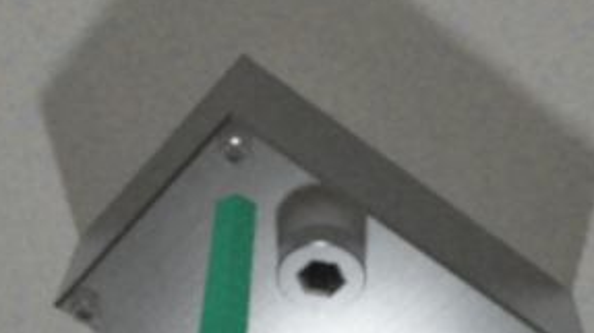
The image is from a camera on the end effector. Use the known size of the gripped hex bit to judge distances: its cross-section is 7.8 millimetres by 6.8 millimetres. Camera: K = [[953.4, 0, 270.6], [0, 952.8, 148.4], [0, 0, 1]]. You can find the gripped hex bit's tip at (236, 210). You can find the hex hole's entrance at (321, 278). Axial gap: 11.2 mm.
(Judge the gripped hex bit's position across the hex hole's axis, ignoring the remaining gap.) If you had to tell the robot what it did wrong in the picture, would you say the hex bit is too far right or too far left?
I'd say it's too far left.
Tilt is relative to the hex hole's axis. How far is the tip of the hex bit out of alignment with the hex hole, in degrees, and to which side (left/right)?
2 degrees, left
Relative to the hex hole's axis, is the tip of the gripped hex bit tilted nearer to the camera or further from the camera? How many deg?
Further, 3°
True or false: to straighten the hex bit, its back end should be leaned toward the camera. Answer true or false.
false
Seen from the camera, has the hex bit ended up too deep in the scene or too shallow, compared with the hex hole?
Too shallow
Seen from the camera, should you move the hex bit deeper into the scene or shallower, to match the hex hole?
Deeper
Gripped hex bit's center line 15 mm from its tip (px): (230, 263)
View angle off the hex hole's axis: 41°
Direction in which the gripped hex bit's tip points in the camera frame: [0.03, -0.50, 0.87]
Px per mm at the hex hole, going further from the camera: 4.0
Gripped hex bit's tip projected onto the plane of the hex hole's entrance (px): (242, 173)
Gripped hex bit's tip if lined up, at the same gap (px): (319, 319)
